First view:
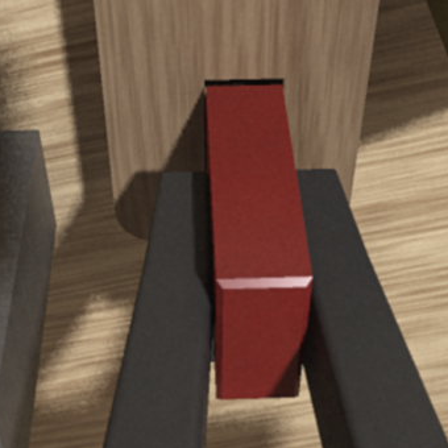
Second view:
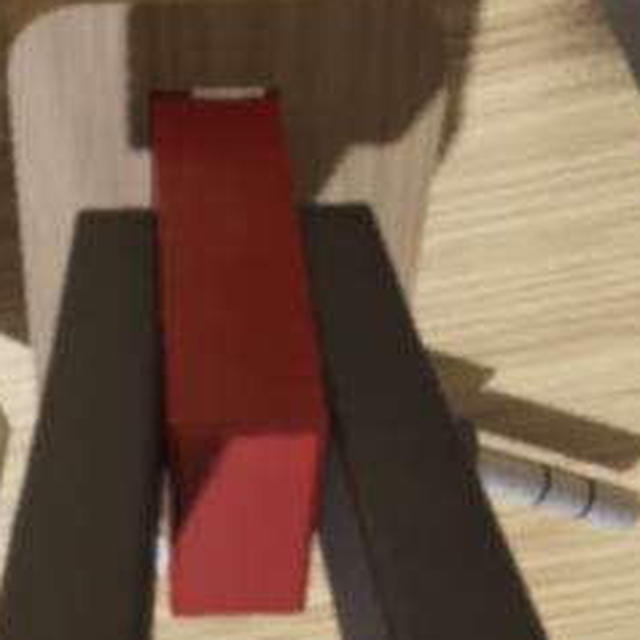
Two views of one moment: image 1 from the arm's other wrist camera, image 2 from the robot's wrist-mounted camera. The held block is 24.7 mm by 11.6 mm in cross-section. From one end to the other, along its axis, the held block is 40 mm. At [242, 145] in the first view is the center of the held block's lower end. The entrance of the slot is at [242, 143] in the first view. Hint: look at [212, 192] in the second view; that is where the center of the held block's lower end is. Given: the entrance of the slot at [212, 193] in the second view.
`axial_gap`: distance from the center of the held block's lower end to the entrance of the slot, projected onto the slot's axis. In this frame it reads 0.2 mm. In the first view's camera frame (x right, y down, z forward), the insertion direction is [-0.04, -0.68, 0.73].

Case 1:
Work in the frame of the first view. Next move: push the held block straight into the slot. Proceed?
Yes. It's lined up and straight, so slide it straight in.
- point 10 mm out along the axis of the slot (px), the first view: [246, 185]
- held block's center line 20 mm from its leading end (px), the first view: [250, 233]
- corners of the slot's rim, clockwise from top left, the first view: [204, 79], [284, 78], [276, 199], [204, 201]
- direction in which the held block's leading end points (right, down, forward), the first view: [-0.04, -0.68, 0.73]
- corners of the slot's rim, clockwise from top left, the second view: [149, 90], [281, 87], [268, 284], [150, 287]
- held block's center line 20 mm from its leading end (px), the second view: [226, 342]
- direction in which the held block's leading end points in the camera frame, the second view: [-0.04, -0.68, 0.73]
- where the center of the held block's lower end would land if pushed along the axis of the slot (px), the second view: [212, 191]
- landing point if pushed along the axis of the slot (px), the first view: [242, 144]
